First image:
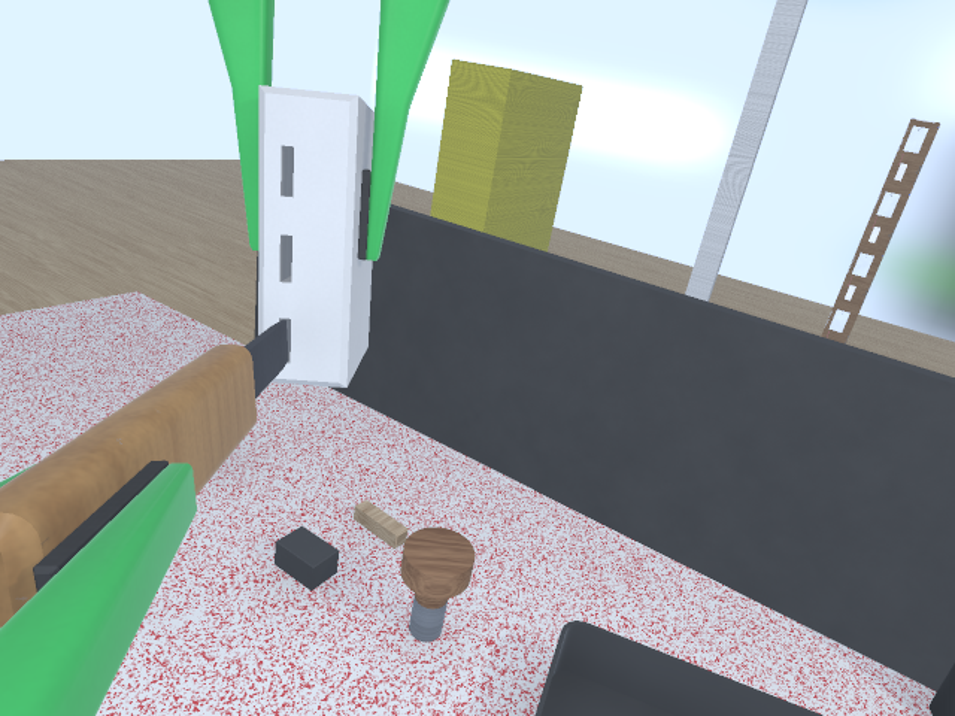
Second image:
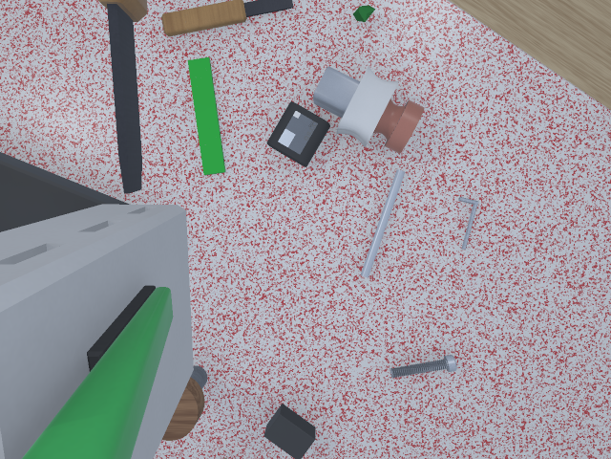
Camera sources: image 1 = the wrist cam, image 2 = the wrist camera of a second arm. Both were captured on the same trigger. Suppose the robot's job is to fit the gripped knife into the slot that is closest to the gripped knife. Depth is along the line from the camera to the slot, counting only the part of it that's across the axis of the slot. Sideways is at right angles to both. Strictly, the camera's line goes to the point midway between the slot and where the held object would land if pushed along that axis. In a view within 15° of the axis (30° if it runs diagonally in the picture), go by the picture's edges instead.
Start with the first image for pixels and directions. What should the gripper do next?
Turn the gripped knife 4° clockwise, as seen from its tail end. Shift the gripped knife 1.4 mm left and 1.2 mm toward the bottom of the picture. Then guide it straight in.
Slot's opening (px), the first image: (284,340)
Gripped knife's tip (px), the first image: (285,340)
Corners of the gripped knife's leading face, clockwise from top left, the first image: (282,320), (286,320), (288,360), (284,360)
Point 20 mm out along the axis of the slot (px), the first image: (262,361)
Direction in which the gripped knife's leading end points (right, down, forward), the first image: [-0.05, -0.25, 0.97]
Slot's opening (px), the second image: (142,210)
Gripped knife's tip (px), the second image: (133,191)
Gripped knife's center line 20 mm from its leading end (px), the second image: (127,100)
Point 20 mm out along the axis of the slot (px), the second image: (136,122)
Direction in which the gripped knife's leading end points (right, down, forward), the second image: [-0.01, 0.98, 0.19]
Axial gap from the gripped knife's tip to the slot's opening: 4.4 mm
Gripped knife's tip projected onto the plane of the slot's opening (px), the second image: (134,210)
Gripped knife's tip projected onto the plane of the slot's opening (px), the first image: (289,336)
